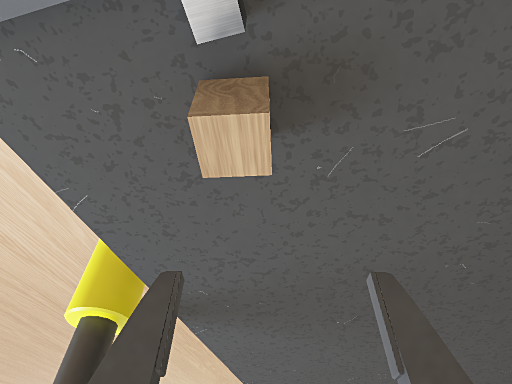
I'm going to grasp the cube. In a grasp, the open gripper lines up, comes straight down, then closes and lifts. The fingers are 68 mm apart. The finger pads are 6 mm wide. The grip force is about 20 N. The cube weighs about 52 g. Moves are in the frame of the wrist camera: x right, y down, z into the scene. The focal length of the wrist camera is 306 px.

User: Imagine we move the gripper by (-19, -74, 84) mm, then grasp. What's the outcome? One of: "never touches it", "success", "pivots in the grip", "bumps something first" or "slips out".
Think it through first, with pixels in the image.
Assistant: Open fingertips: (184, 124) and (289, 123)
Their height above the table: 19 mm
Way in: clear.
The fingers overlap it by 25 mm from their tips.
Width at the pads: 44 mm
Once gripped, the pads press on it head-on.
Weight: about 52 g
Center of mass: (235, 127), 2 mm horizontally from the middle of where it's gripped
The pads can hold that.
Answer: success
